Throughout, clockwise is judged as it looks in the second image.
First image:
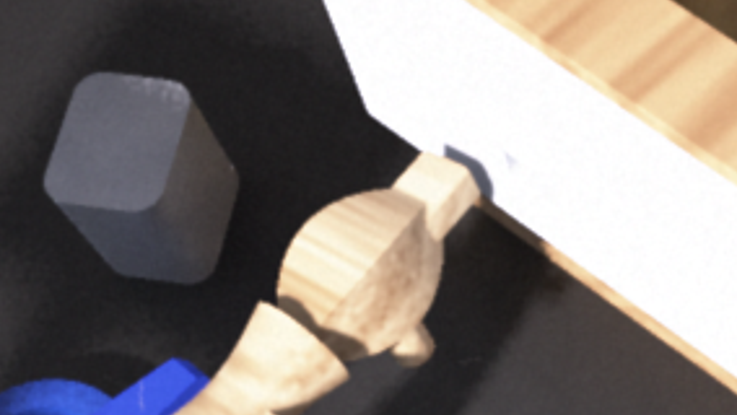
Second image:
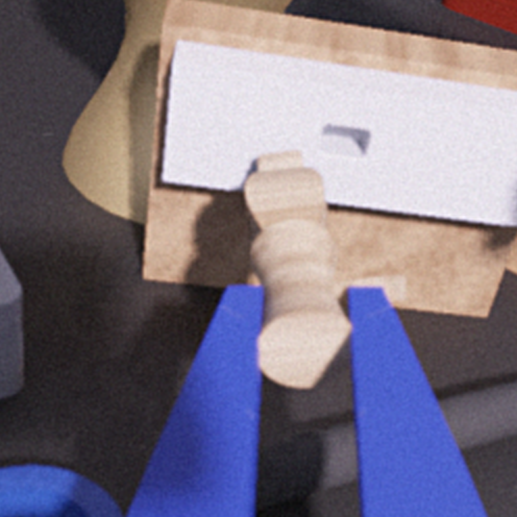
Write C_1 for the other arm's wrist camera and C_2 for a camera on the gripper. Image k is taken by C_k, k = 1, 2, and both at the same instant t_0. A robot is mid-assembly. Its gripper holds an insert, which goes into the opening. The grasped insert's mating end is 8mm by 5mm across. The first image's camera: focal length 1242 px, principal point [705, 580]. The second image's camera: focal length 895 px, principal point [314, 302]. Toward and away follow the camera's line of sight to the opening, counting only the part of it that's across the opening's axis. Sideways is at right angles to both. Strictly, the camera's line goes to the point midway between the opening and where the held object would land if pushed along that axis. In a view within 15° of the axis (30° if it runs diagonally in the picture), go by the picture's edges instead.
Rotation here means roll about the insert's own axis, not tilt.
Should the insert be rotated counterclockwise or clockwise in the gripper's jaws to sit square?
Clockwise
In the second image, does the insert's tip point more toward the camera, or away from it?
Away
